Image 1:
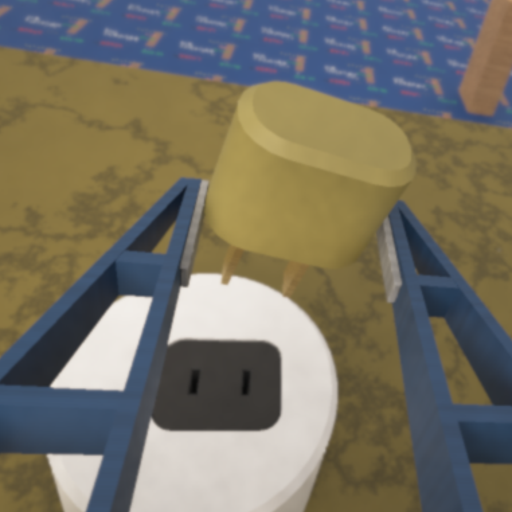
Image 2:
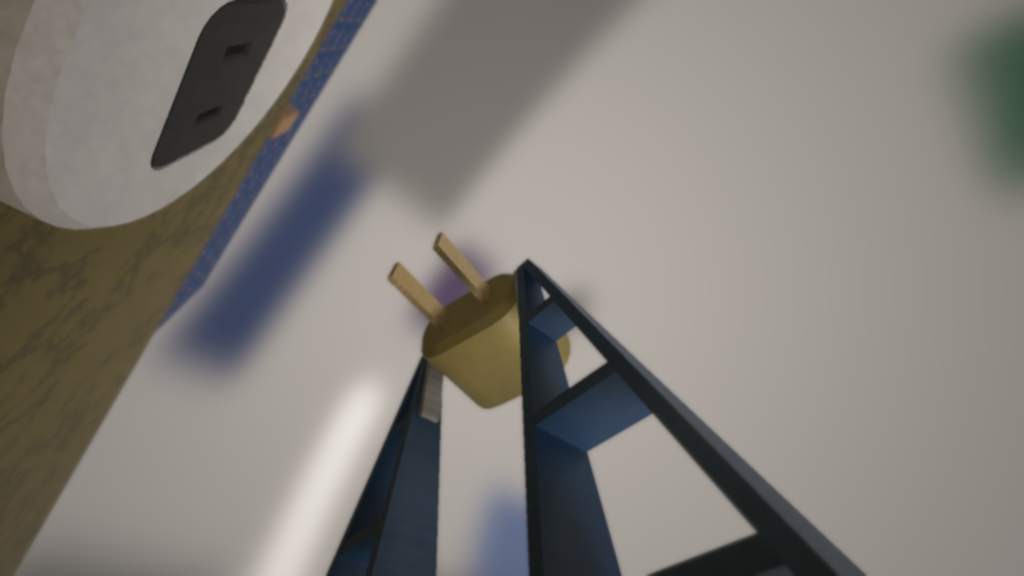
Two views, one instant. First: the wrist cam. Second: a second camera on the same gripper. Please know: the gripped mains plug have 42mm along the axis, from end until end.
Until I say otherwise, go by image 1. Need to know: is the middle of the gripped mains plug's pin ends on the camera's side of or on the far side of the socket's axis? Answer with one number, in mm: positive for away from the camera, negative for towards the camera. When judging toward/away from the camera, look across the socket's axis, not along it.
-2.2
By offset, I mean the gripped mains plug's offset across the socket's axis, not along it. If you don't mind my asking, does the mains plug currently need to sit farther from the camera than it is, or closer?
farther
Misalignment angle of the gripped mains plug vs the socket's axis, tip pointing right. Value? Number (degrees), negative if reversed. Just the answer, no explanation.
-12
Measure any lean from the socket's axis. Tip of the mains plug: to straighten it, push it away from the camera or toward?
Toward
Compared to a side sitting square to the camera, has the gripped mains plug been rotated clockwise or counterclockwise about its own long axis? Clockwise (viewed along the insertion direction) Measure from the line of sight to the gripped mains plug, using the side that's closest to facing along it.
counterclockwise
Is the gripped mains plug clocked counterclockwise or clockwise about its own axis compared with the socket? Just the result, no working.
clockwise
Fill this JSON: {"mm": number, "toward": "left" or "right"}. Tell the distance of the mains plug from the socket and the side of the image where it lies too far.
{"mm": 5.3, "toward": "right"}
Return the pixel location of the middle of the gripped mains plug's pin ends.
(256, 279)
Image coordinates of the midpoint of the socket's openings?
(220, 381)
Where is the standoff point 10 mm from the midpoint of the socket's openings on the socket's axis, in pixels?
(223, 358)
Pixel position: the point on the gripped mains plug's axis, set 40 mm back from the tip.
(330, 134)
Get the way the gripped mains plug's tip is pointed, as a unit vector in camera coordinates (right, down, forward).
[-0.39, 0.71, 0.59]
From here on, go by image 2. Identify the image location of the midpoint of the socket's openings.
(222, 84)
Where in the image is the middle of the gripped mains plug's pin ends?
(413, 254)
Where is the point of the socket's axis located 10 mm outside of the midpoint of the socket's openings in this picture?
(283, 127)
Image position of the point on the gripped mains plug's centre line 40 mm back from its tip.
(519, 366)
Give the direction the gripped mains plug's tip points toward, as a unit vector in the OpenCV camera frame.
[-0.57, -0.69, -0.44]
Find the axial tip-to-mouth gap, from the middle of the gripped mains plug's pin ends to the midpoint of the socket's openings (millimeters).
41.5 mm
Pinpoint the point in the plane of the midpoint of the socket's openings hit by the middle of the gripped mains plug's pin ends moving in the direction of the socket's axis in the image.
(203, 113)
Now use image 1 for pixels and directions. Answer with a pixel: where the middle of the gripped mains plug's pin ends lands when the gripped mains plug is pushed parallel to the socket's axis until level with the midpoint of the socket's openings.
(241, 390)
